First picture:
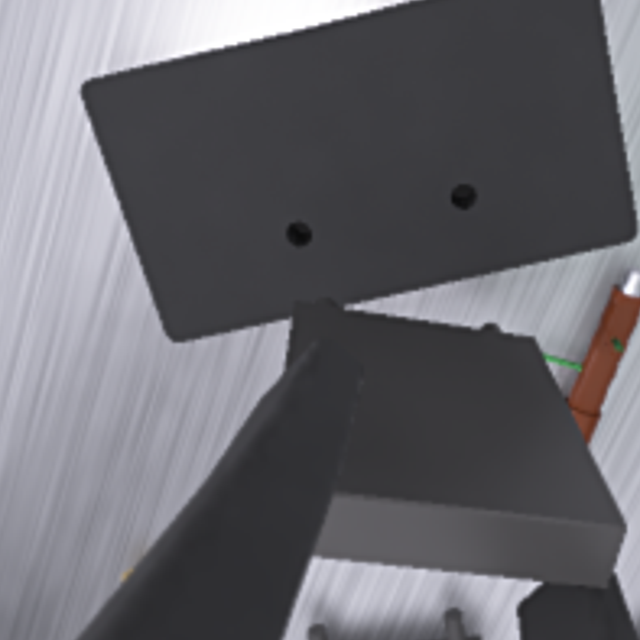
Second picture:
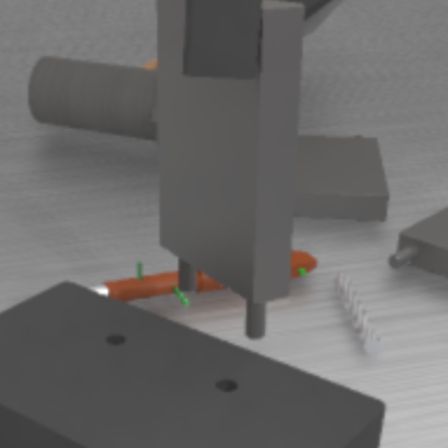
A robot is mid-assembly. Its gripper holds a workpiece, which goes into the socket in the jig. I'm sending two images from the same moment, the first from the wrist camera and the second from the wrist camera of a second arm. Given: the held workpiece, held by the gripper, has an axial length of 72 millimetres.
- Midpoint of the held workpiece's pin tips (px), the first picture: (408, 319)
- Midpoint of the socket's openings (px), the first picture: (381, 215)
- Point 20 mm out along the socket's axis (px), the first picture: (375, 242)
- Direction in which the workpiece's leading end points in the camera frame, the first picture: [-0.10, -0.35, 0.93]
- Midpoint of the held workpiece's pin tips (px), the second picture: (219, 312)
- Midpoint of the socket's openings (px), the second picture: (169, 361)
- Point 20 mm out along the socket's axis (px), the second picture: (170, 285)
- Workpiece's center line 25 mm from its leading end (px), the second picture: (221, 214)
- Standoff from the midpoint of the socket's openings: 4.4 mm
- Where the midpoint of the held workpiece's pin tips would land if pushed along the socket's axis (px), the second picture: (218, 327)
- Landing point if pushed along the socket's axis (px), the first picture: (408, 312)
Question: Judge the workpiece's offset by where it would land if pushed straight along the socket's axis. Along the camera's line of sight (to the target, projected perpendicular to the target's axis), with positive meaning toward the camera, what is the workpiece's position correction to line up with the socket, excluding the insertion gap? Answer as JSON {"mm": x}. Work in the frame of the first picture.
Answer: {"mm": 19.1}
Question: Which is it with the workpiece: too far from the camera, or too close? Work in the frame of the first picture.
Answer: Too far from the camera, 19.1 mm.
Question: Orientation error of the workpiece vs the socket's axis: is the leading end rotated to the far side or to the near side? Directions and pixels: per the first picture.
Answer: Near side
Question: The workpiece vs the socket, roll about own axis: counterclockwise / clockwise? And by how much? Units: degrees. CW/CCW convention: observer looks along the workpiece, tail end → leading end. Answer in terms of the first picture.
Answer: 24 degrees clockwise
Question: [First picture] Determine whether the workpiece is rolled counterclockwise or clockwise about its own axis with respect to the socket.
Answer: Clockwise
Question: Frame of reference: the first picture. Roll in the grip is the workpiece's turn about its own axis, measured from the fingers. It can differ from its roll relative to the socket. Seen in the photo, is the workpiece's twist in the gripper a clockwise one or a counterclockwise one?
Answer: It's a counterclockwise twist.
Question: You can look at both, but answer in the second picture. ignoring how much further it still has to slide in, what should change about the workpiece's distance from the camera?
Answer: make it closer
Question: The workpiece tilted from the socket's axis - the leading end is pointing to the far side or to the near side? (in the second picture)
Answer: Near side
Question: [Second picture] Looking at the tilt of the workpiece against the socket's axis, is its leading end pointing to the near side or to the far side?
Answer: Near side
